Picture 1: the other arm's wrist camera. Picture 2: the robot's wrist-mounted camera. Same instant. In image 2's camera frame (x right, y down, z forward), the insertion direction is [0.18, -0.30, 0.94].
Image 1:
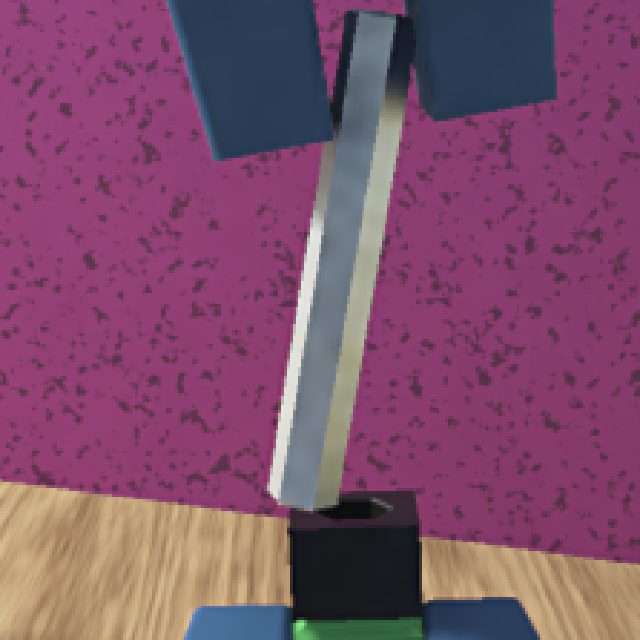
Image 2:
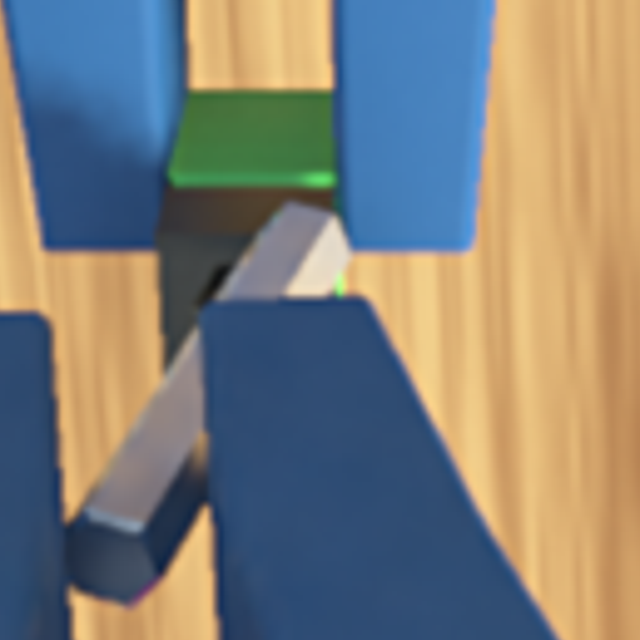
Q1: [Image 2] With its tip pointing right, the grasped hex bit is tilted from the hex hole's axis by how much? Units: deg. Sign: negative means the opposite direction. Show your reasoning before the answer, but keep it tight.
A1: Tip at x=306, y=242
30 mm back along its center line: x=137, y=514
If it were straight, that would be at x=277, y=524
The difference has a component of 140.1 px left
At about 23.54 px/mm, that's 140.1 / 23.54 = 6.0 mm
Its tail end leans asin(6.0 / 30) = 12° that way, so its tip points right
Answer: 12
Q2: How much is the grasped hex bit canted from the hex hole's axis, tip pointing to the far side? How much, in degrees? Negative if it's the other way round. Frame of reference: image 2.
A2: -2
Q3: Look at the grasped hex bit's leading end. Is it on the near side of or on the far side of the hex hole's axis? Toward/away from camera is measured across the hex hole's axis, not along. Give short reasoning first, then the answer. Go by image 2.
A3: Image 2: tip at x=306, y=242, hex hole at x=244, y=306
Image 1: tip at x=301, y=501, hex hole at x=353, y=508
Let g be the gap along the axis, d the offset away from image 2's camera, and s the offset to the right in image 2
s ≈ 2.8 mm
In image 2 it looks -3.9 mm out along the axis: 0.43 g + 0.9 d - 0.02 s = -3.9
In image 1 it looks 0.7 mm out along the axis: 0.95 g + 0.3 d + 0.05 s = 0.7
Solving: g = 2.3 mm, d = -5.4 mm
Answer: Near side
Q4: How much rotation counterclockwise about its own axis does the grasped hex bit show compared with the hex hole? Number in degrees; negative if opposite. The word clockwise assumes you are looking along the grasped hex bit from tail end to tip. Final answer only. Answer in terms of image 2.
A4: -11
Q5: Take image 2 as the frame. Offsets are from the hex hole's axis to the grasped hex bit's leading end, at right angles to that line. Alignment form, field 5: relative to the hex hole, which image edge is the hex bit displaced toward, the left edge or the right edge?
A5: Right edge
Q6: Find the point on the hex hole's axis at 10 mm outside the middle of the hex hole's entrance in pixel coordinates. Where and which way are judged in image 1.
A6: x=348, y=377
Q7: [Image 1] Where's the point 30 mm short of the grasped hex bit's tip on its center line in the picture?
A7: x=372, y=75
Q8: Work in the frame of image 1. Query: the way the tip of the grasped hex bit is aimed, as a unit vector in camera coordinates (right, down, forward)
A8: [-0.15, 0.97, 0.21]
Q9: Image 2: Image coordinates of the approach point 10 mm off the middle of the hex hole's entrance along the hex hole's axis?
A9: x=232, y=388
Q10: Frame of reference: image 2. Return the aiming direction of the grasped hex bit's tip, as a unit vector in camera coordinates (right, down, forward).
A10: [0.37, -0.30, 0.88]
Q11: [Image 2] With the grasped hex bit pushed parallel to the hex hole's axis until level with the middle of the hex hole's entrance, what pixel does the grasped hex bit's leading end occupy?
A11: x=308, y=225
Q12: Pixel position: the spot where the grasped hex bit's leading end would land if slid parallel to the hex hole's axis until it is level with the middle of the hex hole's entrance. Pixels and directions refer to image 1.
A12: x=302, y=531
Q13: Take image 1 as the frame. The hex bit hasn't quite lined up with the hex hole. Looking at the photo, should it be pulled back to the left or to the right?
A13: It should be pulled back to the right.
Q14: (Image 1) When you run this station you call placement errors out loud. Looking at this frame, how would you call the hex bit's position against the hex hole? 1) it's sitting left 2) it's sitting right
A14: 1
